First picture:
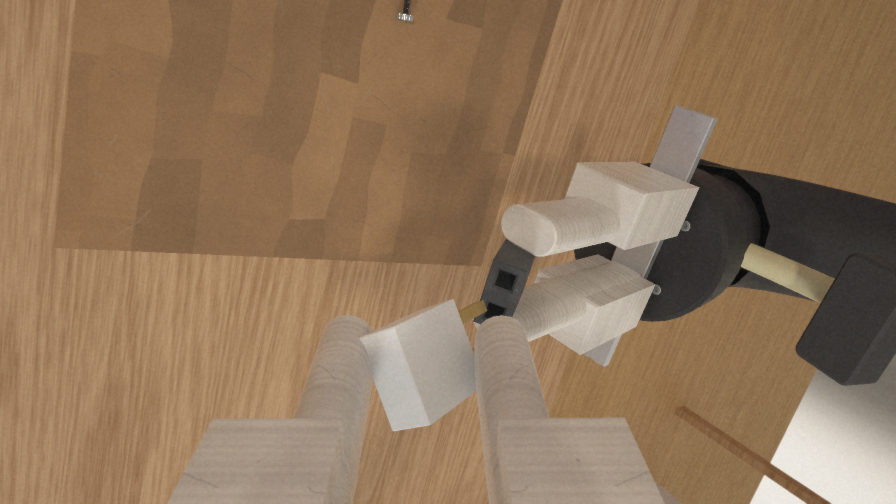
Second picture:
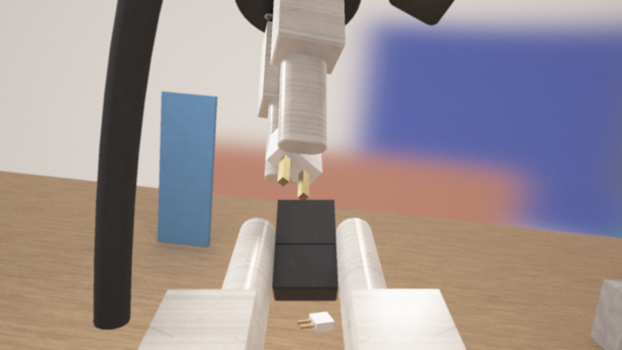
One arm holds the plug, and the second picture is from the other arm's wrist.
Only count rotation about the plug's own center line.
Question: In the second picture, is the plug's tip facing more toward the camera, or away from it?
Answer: Toward

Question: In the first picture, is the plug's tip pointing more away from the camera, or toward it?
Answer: Away

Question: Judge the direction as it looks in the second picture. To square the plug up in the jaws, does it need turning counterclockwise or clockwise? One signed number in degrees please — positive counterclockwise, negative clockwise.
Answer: 26
